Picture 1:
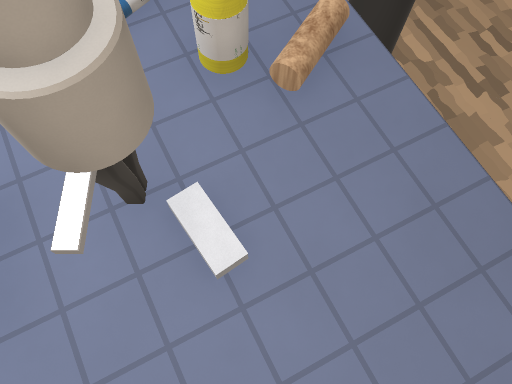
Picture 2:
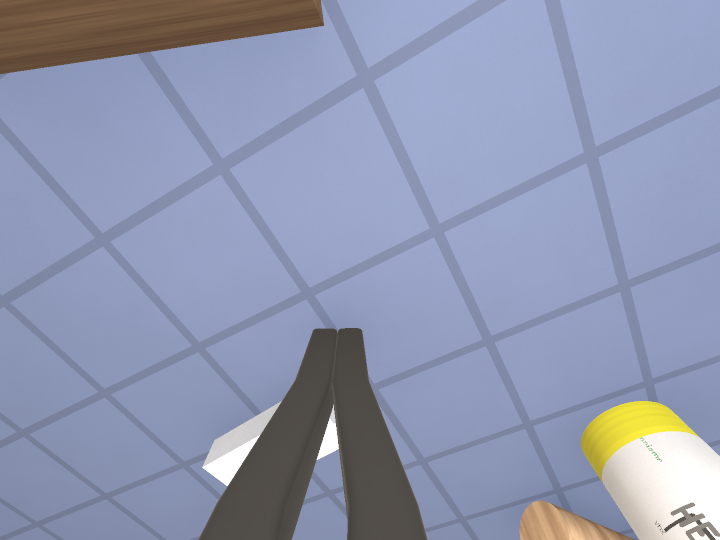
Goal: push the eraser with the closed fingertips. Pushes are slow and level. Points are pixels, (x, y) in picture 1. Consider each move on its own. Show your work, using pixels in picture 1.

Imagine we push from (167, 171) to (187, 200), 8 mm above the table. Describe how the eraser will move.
Center of mass: (207, 229)
The line of the push goes through the center of mass.
That leaves almost no lever to turn it.
Answer: It slides along with almost no turn.

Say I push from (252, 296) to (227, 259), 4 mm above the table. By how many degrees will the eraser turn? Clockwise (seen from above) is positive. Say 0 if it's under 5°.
Center of mass: (207, 229)
The line of the push goes through the center of mass.
That leaves almost no lever to turn it.
Answer: 0

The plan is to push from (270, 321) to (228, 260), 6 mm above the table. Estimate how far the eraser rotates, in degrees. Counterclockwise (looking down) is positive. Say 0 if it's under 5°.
Center of mass: (207, 229)
The line of the push goes through the center of mass.
That leaves almost no lever to turn it.
Answer: 0

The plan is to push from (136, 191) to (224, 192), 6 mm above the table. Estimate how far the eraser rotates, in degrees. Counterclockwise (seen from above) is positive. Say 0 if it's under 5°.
Center of mass: (207, 229)
Looking along the push, its line passes 27 mm left of the center of mass.
Pushing on the left turns it clockwise.
Answer: -45

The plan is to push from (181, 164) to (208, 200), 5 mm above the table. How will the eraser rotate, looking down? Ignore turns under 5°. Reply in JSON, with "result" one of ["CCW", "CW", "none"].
Center of mass: (207, 229)
Looking along the push, its line passes 12 mm left of the center of mass.
Pushing on the left turns it clockwise.
Answer: {"result": "CW"}
